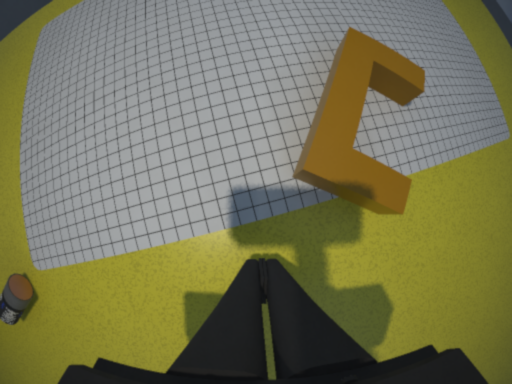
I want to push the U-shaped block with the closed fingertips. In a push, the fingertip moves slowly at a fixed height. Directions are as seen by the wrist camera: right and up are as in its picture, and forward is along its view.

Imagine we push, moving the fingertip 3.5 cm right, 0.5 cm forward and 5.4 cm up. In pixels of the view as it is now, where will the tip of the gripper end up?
(327, 164)

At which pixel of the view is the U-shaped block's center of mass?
(360, 110)

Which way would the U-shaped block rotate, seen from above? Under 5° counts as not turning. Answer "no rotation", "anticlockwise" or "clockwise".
no rotation
